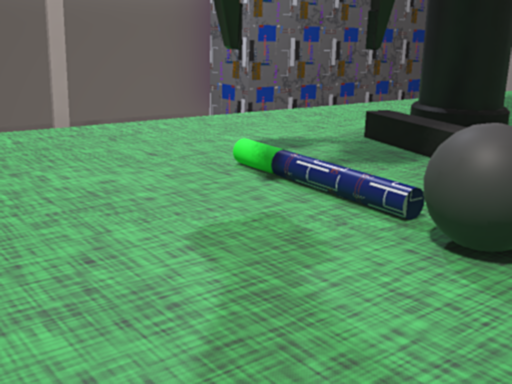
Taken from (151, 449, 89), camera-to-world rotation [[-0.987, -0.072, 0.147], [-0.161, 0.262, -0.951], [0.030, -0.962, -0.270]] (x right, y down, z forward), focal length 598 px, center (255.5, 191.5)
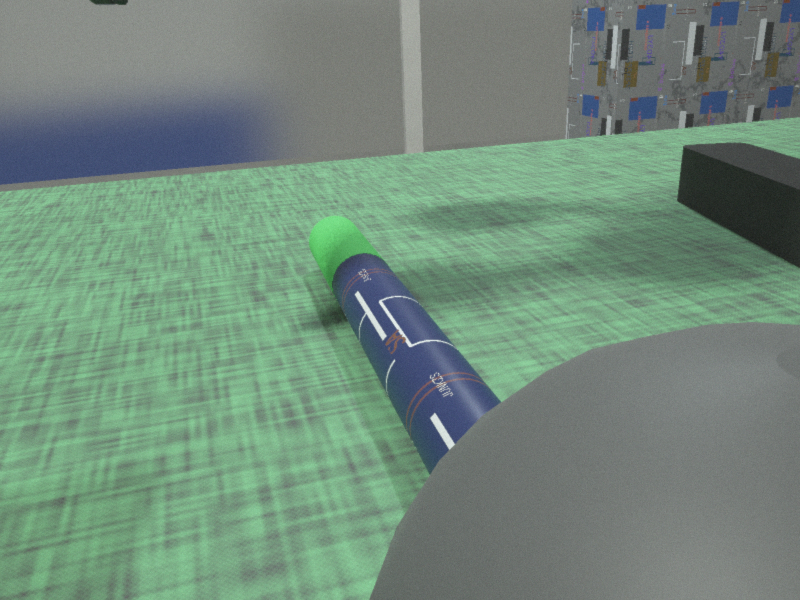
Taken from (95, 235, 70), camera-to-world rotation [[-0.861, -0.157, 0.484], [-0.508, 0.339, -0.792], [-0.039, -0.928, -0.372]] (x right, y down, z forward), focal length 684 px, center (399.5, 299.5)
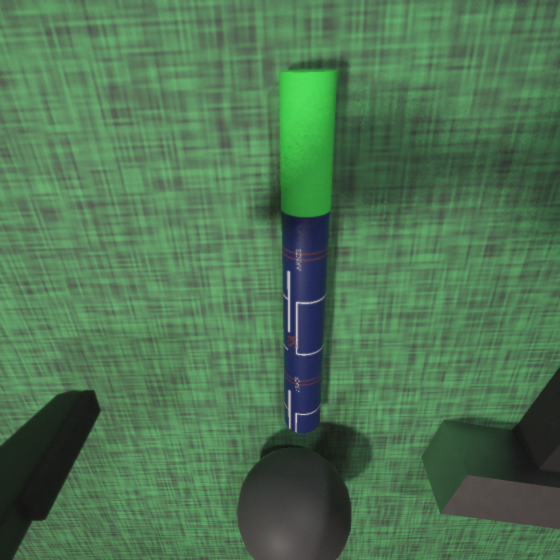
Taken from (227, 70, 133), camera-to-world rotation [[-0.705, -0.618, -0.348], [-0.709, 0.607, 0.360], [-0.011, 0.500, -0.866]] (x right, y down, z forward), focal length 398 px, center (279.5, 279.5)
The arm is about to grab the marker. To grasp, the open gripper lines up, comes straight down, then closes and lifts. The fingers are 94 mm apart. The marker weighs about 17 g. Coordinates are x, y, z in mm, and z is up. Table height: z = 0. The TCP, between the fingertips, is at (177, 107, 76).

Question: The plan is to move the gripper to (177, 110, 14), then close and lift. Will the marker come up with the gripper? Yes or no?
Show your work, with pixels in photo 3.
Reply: Open fingertips: (167, 265) and (443, 269)
Their height above the table: 14 mm
Way in: clear.
The fingers overlap it by 3 mm from their tips.
They meet a corner or a slope.
That's too steep for friction to hold.
Answer: No
